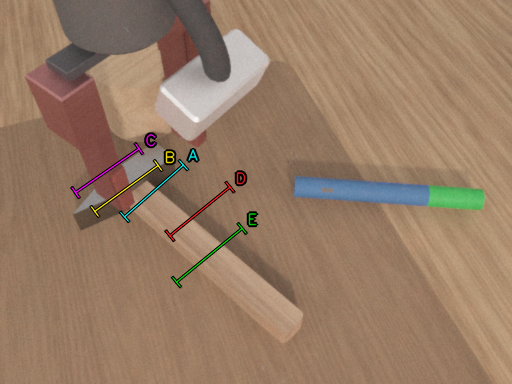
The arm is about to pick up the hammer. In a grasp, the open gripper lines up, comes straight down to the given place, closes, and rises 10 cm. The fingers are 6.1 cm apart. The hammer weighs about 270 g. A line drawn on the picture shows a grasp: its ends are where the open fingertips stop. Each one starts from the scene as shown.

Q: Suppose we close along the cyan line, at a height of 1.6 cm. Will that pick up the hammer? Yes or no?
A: No

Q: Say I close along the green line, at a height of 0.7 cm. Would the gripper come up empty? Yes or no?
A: No
